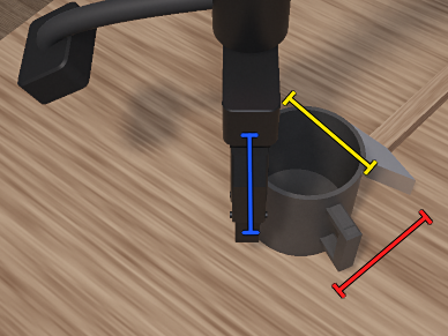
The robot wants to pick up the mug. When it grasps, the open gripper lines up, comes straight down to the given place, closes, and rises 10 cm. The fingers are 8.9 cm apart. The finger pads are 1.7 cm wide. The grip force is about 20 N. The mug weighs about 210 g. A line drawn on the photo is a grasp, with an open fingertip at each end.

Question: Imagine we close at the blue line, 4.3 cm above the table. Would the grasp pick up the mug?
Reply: No.
